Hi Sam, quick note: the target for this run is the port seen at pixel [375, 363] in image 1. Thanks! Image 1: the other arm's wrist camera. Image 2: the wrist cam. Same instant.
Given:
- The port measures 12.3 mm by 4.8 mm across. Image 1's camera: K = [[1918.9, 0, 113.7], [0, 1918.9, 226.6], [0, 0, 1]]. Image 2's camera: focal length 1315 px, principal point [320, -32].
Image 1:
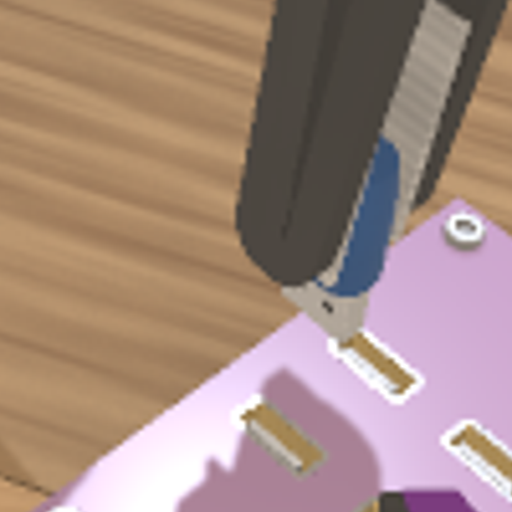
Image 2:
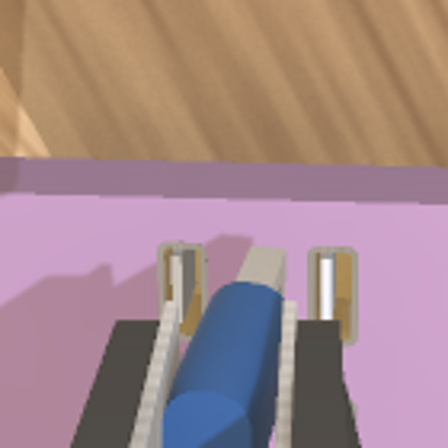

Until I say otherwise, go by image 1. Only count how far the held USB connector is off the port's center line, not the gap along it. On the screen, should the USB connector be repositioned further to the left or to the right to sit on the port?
It should be repositioned further to the right.
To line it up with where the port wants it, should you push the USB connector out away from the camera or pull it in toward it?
Push out
